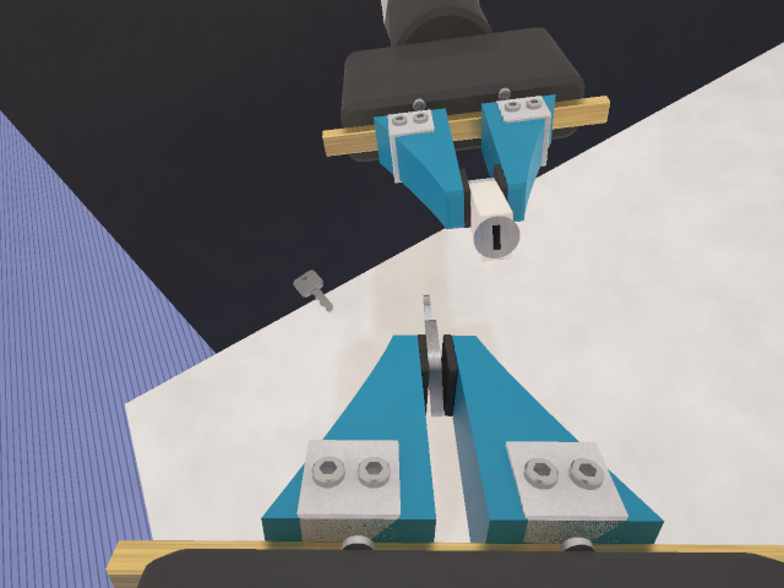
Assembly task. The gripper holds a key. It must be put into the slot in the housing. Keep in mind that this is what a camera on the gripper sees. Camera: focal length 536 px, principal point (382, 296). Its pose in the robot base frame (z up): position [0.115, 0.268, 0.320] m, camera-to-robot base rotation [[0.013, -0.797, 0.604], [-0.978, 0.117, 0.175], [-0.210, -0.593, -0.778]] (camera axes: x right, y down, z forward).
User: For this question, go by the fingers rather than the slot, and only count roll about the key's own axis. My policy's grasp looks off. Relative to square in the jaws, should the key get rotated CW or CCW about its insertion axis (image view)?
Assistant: CW

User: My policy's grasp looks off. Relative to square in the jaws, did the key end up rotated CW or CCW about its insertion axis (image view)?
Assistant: CCW

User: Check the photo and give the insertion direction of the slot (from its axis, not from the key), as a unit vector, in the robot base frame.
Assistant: [0.93, 0.08, -0.36]

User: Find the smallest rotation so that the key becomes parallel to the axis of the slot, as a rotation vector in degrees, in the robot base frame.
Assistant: [0, -2, 0]

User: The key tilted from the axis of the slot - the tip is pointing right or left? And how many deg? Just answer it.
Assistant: 0°

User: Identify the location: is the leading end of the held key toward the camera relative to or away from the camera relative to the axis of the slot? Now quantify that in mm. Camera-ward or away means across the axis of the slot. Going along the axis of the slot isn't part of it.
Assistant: away, 14.6 mm

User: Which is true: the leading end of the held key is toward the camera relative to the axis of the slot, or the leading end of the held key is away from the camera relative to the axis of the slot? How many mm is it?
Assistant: away, 14.6 mm

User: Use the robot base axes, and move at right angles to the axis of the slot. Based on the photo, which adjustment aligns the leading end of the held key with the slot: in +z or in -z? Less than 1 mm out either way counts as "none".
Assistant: +z

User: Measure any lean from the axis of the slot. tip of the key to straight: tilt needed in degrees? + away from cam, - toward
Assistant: -2°

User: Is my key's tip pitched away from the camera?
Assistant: Yes.
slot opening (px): (496, 237)
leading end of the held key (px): (426, 298)
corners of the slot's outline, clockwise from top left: (492, 225), (500, 224), (500, 249), (493, 250)
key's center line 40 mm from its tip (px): (434, 375)
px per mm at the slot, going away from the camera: 3.0
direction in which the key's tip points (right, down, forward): [0.02, -0.49, 0.87]
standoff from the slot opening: 0.2 mm
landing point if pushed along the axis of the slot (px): (426, 297)
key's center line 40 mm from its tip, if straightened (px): (436, 379)
